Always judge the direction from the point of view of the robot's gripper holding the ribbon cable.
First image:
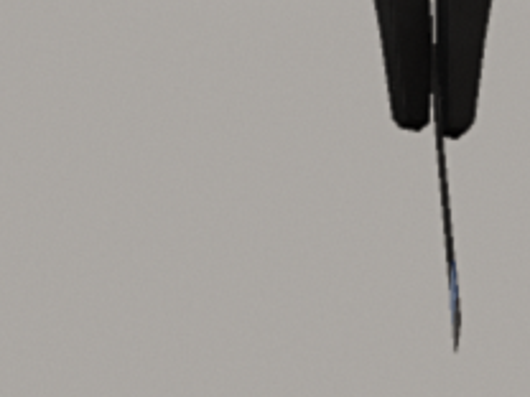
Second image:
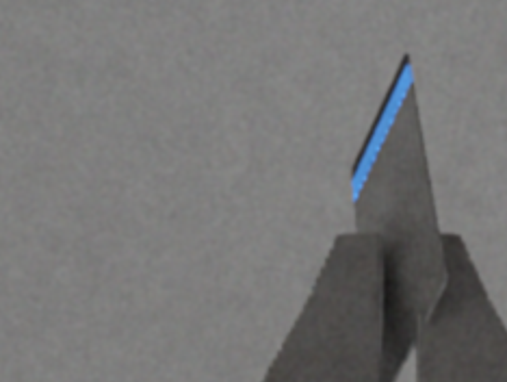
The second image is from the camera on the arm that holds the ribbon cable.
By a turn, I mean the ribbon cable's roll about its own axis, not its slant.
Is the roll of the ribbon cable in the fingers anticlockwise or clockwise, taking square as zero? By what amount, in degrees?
24° clockwise
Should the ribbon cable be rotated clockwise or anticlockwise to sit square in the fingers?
Anticlockwise
